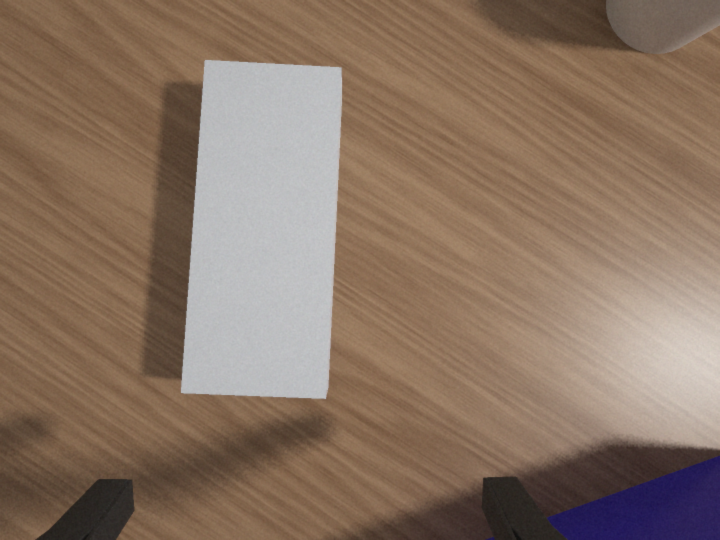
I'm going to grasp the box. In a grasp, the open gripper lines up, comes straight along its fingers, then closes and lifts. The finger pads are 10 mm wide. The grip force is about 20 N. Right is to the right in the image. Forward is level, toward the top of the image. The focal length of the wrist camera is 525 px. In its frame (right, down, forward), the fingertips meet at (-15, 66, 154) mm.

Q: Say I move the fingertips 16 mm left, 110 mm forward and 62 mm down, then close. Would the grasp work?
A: Yes.
